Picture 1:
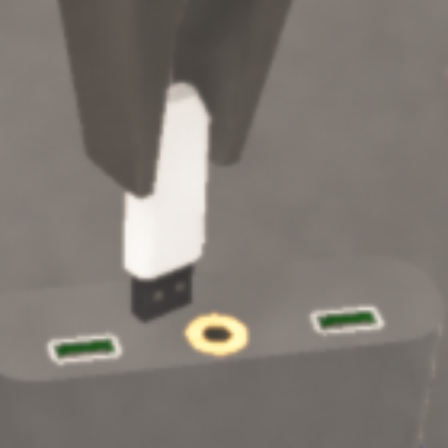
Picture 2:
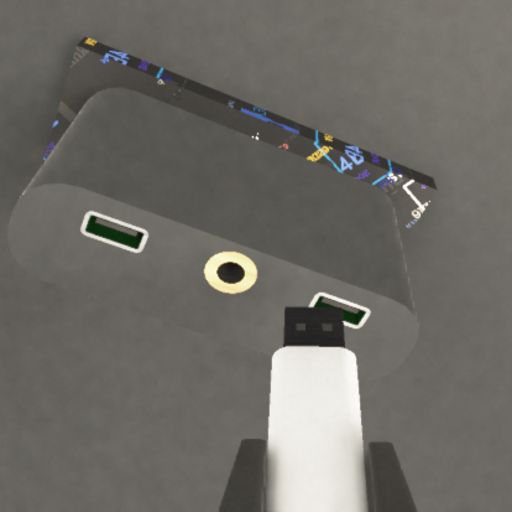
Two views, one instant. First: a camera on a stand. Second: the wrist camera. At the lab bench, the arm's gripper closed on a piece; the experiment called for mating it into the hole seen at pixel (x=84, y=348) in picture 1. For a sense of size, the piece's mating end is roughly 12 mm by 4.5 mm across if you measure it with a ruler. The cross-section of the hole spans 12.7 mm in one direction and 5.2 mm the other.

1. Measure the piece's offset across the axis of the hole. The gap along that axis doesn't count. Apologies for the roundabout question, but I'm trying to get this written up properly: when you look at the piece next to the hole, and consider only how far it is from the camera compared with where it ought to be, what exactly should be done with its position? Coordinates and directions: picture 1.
Move it farther from the camera
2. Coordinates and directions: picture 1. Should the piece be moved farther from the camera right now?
Yes
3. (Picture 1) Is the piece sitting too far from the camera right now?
No
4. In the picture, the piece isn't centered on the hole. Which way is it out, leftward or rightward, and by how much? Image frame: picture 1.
Rightward, 15 mm
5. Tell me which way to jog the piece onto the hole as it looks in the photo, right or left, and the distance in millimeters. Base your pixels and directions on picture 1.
Left, 15 millimeters
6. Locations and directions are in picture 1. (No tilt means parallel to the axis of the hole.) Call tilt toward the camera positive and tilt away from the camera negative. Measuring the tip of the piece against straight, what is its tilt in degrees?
+2°
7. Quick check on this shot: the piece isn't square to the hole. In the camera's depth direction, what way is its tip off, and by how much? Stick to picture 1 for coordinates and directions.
Toward the camera, 2°
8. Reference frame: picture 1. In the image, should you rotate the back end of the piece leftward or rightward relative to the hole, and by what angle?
Rightward, 2°
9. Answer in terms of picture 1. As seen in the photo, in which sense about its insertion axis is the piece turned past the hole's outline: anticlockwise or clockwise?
anticlockwise
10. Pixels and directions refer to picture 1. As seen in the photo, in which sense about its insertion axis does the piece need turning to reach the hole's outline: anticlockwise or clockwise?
clockwise
